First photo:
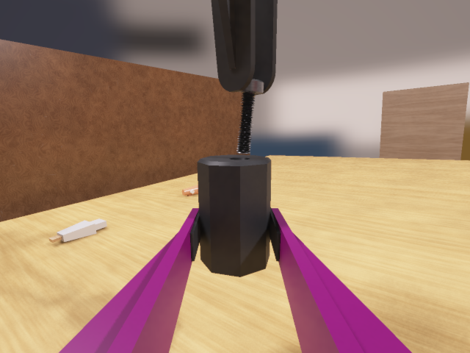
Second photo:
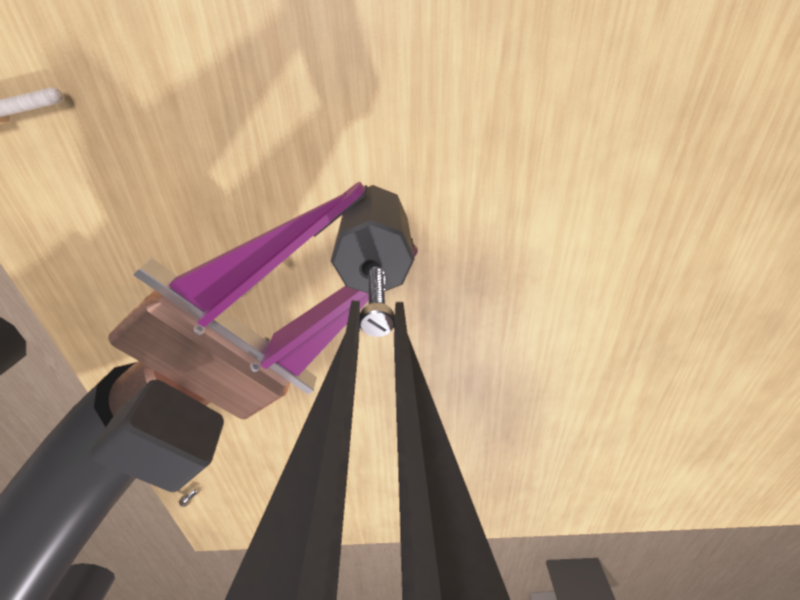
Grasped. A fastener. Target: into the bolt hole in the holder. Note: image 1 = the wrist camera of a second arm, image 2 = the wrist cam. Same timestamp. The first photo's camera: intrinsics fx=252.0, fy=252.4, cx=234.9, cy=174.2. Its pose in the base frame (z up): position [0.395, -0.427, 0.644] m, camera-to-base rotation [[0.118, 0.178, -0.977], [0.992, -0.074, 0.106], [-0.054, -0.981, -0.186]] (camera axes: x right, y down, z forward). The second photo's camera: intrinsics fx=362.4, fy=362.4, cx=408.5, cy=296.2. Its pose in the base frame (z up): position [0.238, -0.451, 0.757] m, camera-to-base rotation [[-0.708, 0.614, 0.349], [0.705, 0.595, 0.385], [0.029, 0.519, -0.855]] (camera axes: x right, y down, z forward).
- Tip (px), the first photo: (243, 153)
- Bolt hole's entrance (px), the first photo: (239, 158)
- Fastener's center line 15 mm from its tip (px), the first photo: (246, 116)
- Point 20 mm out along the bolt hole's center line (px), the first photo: (239, 109)
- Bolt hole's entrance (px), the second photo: (370, 269)
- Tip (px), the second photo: (376, 272)
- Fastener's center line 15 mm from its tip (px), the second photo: (376, 297)
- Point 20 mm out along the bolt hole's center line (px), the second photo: (369, 298)
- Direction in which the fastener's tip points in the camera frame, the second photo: [-0.08, -0.62, 0.78]
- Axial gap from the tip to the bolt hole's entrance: 2.2 mm
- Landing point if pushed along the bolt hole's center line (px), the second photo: (376, 270)
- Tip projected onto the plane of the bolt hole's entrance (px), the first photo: (243, 158)
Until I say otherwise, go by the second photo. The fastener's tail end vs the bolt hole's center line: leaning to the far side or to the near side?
Far side
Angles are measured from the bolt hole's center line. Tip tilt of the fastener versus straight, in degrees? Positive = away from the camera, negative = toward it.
-6°
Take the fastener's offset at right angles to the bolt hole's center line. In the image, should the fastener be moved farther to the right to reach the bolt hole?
No
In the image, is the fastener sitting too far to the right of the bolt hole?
Yes
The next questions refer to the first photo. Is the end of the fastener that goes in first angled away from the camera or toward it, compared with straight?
away
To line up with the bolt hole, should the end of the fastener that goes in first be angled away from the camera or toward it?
toward
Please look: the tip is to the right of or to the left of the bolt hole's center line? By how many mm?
1.6 mm right
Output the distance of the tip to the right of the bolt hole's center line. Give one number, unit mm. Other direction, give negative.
1.6
